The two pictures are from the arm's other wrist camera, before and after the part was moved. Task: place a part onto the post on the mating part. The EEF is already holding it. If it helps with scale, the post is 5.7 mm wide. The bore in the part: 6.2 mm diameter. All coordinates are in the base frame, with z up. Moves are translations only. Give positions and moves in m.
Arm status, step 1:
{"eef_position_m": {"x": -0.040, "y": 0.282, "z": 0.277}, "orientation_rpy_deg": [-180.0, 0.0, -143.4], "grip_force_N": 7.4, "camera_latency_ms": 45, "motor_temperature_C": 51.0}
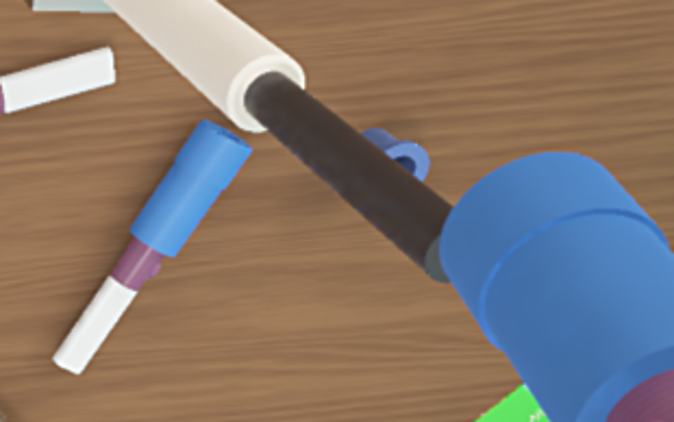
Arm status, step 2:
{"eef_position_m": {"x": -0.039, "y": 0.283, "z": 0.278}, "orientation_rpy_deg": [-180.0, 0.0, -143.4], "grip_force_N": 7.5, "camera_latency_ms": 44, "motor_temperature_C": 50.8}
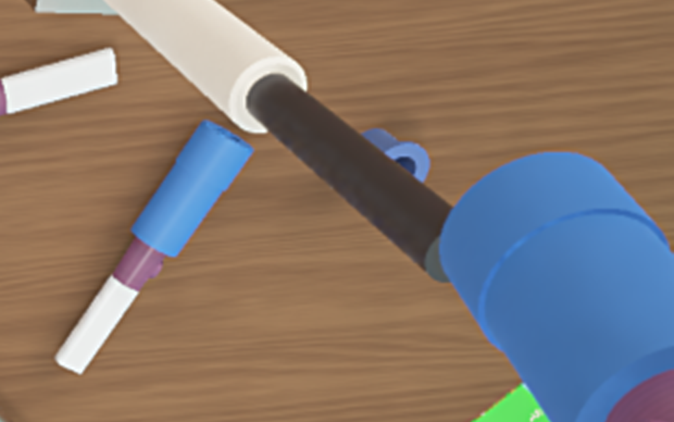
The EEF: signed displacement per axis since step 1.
{"x": 0.001, "y": 0.001, "z": 0.001}
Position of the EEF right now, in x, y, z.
{"x": -0.039, "y": 0.283, "z": 0.278}
